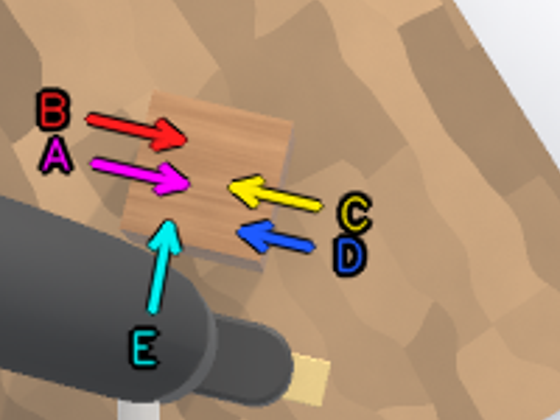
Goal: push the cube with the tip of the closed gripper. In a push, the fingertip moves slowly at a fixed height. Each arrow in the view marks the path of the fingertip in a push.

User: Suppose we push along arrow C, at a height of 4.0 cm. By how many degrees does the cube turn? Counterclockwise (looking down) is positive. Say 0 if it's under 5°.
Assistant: 0
